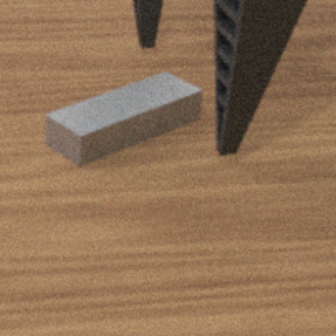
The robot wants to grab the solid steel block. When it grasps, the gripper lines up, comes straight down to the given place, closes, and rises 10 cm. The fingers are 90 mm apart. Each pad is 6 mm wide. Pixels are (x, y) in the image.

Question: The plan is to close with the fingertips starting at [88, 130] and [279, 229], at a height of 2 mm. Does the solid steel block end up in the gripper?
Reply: No
